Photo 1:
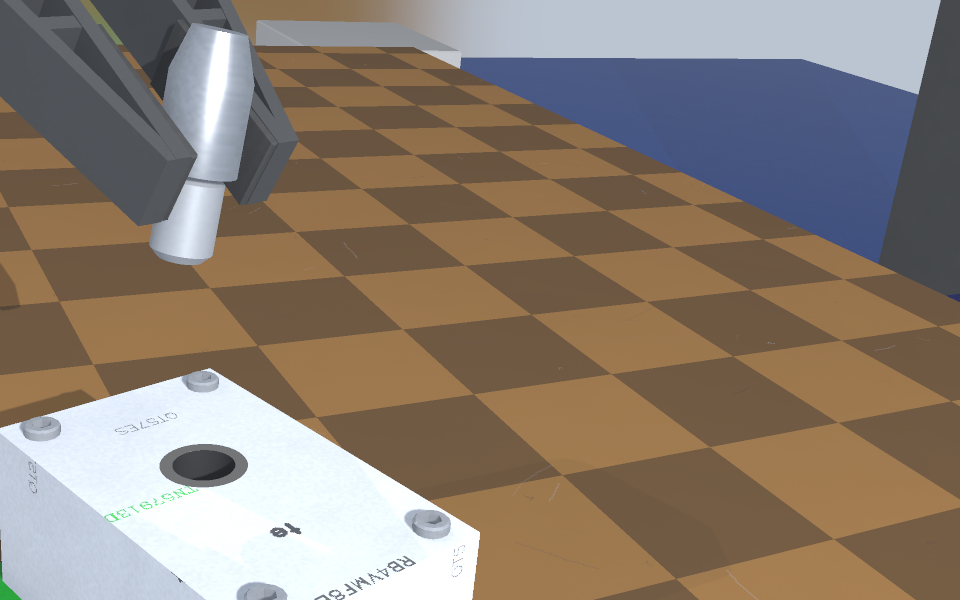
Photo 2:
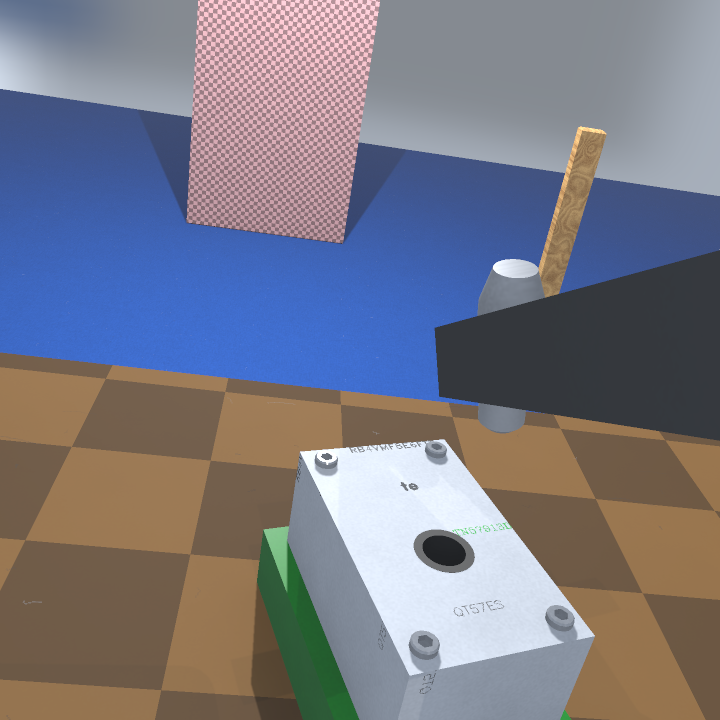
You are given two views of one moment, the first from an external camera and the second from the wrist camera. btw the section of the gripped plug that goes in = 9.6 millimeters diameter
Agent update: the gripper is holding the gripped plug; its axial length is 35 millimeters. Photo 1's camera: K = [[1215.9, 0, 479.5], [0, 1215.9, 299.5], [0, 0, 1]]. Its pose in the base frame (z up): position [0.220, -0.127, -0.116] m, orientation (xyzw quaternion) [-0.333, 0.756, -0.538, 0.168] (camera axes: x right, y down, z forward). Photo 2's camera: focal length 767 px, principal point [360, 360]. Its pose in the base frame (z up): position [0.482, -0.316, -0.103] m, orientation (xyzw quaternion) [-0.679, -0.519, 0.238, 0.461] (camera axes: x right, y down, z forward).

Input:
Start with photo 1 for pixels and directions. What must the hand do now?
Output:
Tilt the gripped plug's top 9 degrees left and 6 degrees closer to the camera, pivoting on its tip. Shift the gripped plug 4.4 mm right. Then push it straight in.
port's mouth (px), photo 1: [204, 465]
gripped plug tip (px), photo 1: [179, 258]
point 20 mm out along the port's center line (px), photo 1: [206, 355]
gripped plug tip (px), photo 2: [500, 423]
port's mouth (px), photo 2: [444, 550]
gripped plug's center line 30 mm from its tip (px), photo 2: [513, 295]
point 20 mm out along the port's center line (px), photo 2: [462, 481]
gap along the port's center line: 36.5 mm
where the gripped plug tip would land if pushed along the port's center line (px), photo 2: [462, 555]
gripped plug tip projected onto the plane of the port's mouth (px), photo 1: [176, 465]
